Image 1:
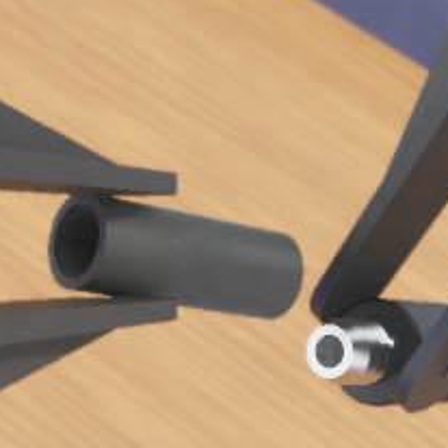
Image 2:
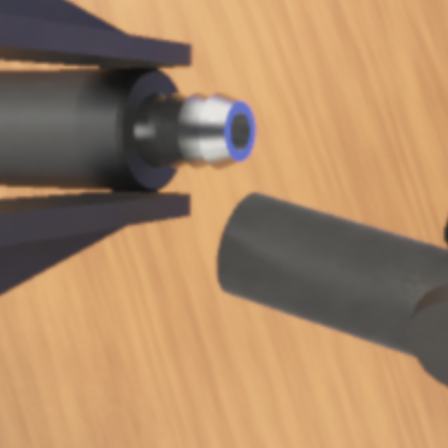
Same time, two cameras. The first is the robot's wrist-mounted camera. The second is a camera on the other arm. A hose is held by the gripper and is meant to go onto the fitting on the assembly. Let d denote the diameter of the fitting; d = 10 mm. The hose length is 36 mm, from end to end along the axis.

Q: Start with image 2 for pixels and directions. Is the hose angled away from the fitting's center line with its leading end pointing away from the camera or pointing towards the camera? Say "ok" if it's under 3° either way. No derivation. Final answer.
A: towards
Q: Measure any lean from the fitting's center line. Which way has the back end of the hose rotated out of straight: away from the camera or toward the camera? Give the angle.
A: Away from the camera, 6°
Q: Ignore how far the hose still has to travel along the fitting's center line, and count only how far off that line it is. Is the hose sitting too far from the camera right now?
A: No
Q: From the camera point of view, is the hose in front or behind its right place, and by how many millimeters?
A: In front, 1.8 mm
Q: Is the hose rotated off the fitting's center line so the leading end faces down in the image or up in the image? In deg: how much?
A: 13° up
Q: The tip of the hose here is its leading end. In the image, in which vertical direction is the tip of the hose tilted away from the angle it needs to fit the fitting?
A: Up
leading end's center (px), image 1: (274, 275)
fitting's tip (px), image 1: (329, 351)
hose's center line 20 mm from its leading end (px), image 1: (171, 257)
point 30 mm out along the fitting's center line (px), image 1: (210, 349)
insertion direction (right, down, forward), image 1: [0.60, 0.07, 0.80]
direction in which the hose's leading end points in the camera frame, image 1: [0.77, 0.15, 0.63]
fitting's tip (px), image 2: (240, 131)
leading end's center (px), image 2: (240, 242)
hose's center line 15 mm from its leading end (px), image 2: (349, 276)
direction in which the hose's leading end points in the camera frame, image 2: [-0.85, -0.24, 0.46]
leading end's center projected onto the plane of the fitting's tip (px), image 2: (229, 241)
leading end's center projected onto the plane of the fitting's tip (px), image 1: (280, 276)
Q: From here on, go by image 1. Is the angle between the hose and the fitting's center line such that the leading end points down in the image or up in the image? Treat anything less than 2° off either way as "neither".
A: down
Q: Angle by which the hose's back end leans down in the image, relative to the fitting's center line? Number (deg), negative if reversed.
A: -4
